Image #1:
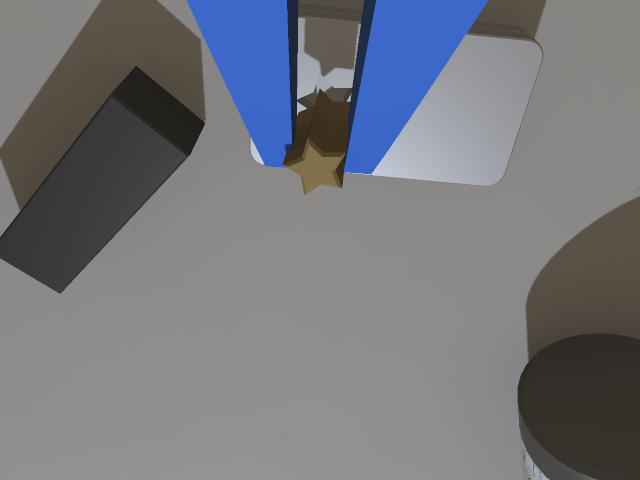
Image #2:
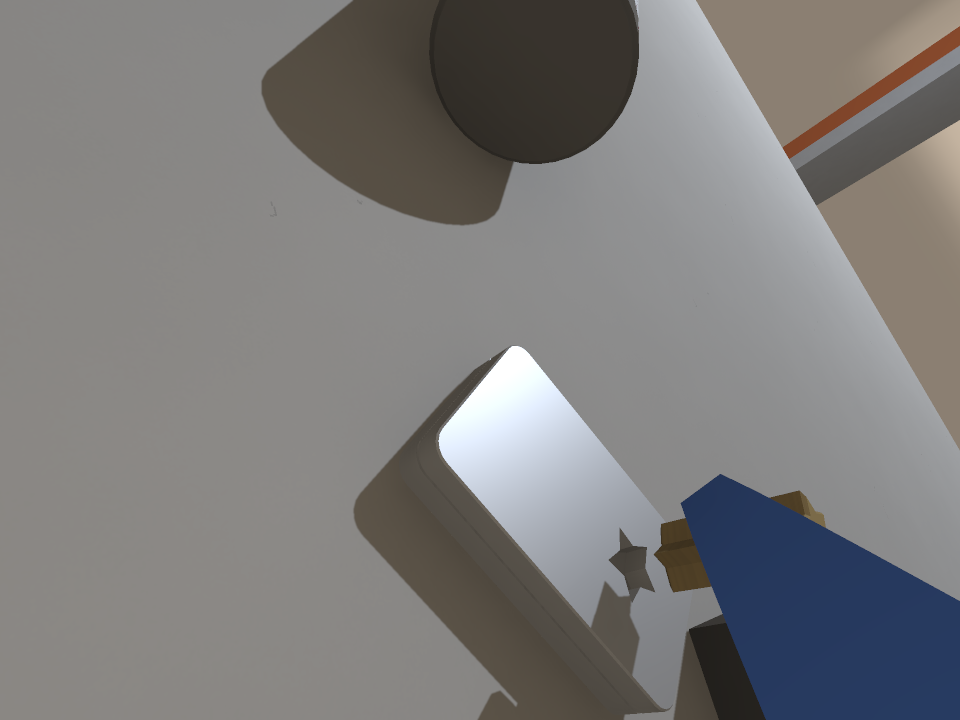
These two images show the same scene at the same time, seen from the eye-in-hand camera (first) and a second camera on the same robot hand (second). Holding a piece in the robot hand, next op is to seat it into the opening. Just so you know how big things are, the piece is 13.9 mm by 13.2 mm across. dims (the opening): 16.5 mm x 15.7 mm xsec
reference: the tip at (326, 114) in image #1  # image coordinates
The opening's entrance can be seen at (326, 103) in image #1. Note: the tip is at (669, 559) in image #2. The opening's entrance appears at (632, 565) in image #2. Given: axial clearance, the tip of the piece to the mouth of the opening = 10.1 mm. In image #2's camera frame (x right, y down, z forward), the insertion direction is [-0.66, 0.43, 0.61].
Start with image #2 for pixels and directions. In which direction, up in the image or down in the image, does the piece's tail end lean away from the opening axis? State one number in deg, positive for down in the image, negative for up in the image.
3
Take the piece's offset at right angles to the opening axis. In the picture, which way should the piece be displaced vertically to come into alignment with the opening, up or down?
Up
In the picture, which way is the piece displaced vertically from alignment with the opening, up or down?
Down
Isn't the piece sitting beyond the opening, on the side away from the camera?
No
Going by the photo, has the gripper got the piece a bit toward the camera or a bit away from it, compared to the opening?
A bit toward the camera, 1.0 mm.
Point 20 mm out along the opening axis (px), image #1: (325, 135)
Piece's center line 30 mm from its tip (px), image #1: (316, 168)
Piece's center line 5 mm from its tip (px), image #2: (691, 554)
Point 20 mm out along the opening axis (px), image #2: (712, 543)
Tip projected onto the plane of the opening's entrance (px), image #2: (631, 569)
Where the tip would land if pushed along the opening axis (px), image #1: (327, 99)
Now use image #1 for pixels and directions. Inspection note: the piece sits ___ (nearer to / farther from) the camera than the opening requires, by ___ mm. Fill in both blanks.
Nearer to, 1.2 mm
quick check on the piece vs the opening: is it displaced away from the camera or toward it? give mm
toward the camera, 1.2 mm
